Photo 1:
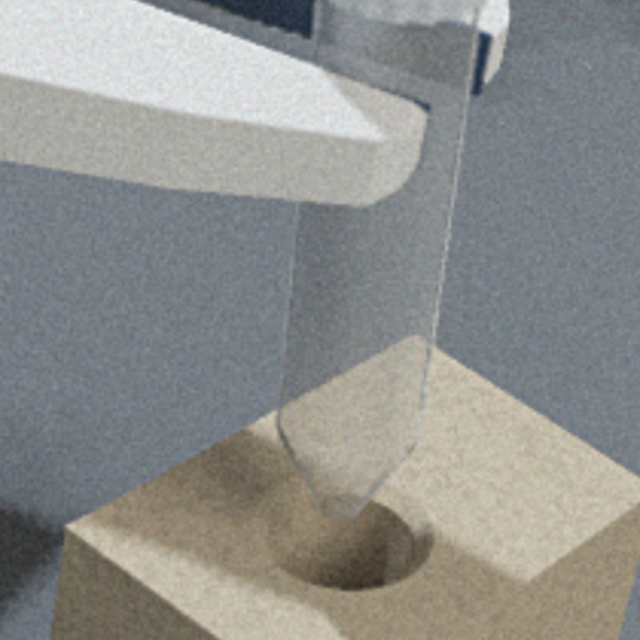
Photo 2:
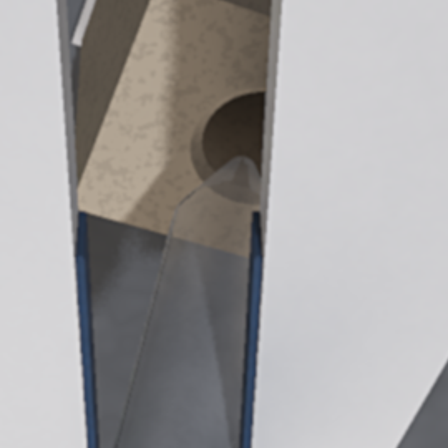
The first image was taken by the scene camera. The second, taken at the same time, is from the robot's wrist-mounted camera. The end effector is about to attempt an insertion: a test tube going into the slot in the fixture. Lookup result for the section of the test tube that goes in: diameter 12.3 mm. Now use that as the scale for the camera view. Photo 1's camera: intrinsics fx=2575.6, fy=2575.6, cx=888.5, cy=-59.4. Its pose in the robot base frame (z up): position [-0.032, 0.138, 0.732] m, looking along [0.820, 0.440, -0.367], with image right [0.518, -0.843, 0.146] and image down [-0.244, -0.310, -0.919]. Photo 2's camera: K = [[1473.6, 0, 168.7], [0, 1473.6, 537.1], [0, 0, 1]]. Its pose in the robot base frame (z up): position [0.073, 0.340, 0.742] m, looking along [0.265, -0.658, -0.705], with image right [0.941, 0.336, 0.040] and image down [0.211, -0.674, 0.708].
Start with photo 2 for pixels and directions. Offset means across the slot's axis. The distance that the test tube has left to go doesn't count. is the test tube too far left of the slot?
yes

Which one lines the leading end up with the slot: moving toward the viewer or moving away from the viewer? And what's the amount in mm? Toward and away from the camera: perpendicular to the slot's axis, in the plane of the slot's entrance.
0.4 mm away

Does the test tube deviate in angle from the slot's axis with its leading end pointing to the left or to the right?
right
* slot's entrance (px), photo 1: (344, 529)
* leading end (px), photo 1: (339, 510)
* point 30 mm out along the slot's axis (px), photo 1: (400, 251)
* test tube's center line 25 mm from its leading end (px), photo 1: (363, 303)
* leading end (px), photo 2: (242, 168)
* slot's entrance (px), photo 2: (260, 148)
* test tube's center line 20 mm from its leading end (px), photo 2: (215, 286)
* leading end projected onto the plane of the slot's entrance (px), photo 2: (241, 147)
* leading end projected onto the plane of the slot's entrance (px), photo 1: (332, 543)

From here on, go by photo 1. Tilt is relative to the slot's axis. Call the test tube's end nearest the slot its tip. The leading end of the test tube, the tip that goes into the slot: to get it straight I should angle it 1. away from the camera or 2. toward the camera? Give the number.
2

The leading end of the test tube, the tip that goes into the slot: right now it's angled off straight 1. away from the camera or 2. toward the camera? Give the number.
1

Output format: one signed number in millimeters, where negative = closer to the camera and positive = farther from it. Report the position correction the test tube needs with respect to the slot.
2.1

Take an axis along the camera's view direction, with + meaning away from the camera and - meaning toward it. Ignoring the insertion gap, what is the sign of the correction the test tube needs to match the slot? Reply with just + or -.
+
